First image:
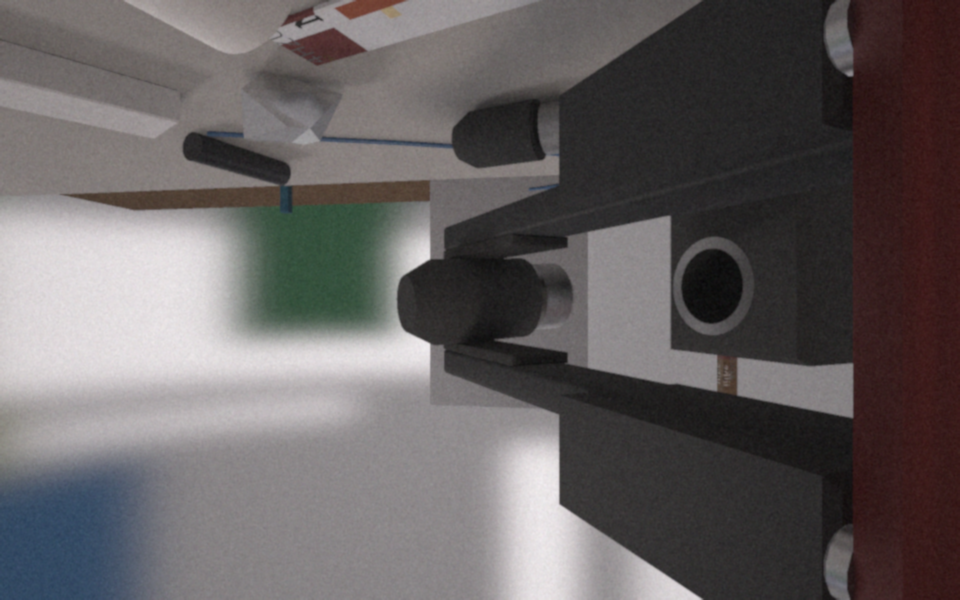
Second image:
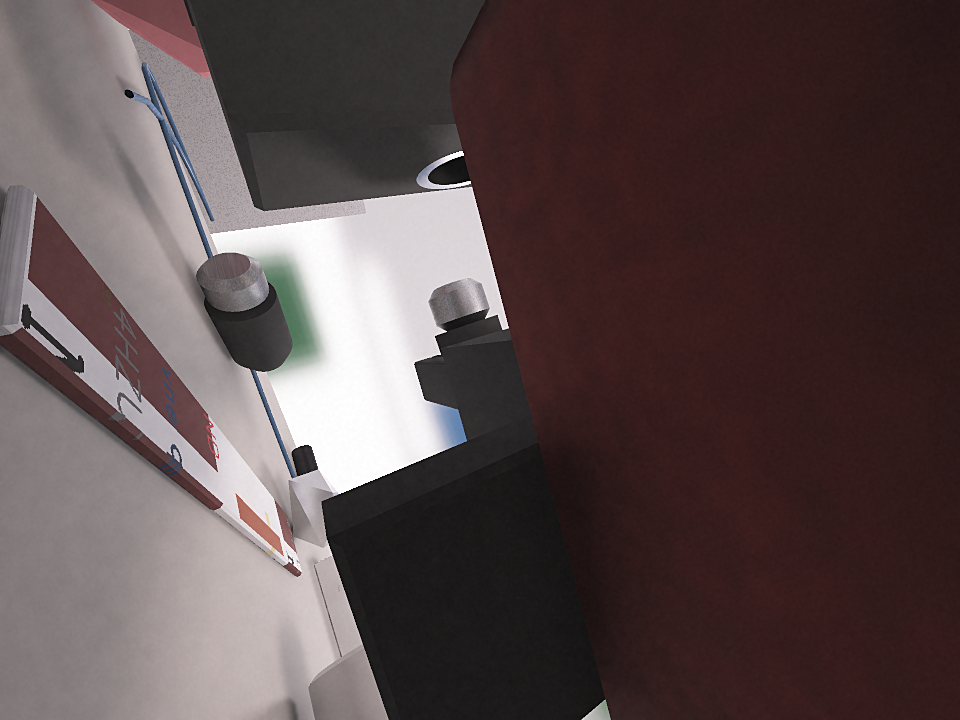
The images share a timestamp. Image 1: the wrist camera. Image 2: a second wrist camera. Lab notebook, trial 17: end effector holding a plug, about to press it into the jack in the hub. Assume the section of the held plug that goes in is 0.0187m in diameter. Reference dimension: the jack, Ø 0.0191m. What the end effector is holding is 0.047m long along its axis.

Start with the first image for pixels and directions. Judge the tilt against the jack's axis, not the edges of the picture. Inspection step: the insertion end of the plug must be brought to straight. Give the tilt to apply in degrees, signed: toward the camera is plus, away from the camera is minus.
5°
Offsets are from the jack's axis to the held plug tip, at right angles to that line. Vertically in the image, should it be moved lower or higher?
Higher
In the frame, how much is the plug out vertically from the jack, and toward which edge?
2.8 mm, toward the bottom edge
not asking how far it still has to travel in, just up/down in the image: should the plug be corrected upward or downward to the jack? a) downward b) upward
b
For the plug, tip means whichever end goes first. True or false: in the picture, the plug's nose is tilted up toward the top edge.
True
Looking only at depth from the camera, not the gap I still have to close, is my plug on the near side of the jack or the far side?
It's on the far side.
